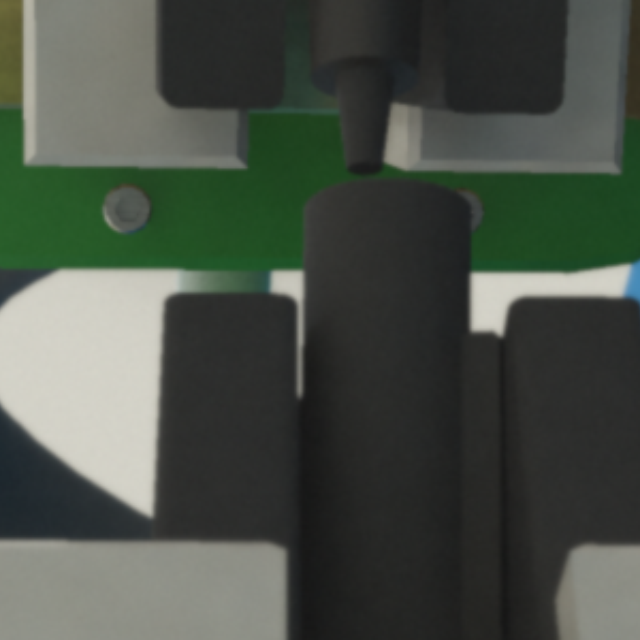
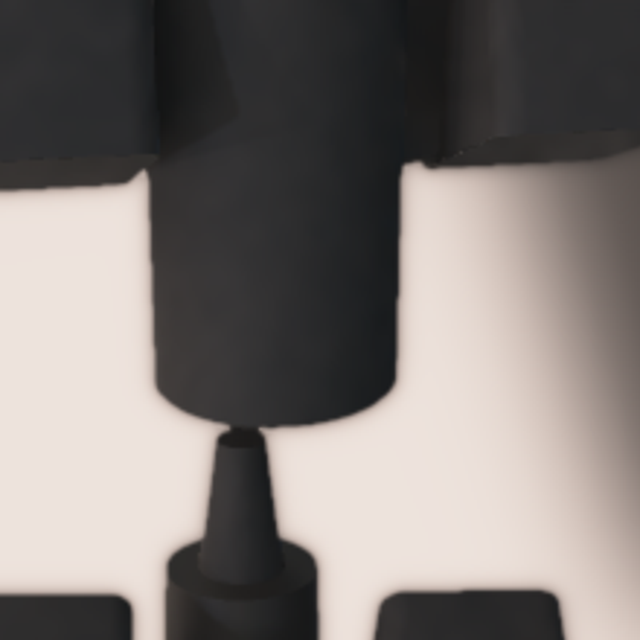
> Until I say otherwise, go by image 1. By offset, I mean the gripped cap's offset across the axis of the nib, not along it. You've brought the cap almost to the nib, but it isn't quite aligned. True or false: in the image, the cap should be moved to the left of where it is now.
True
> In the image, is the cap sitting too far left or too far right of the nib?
Right
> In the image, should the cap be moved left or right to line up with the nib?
Left
